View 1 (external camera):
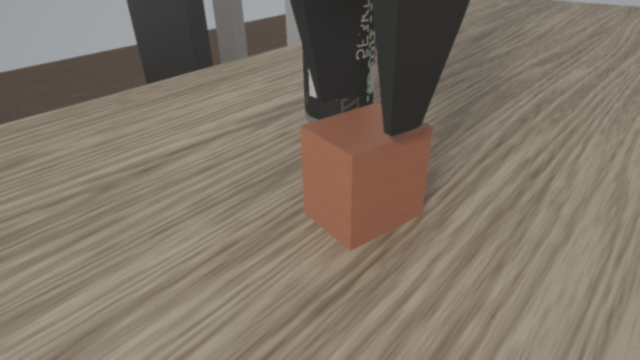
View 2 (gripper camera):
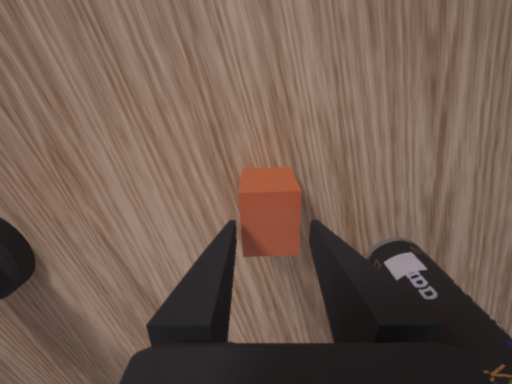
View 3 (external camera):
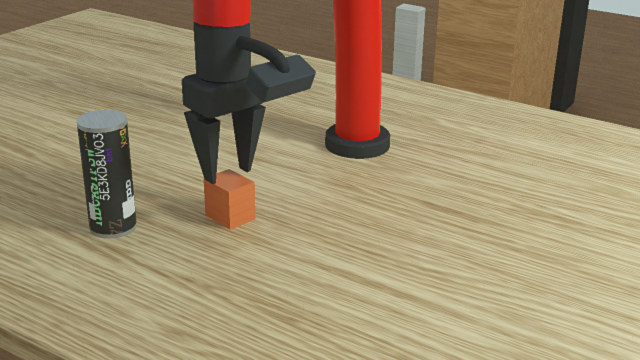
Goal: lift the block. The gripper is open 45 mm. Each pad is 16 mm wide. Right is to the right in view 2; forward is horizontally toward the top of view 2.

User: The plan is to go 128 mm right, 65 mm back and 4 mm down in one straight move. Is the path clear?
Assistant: No.
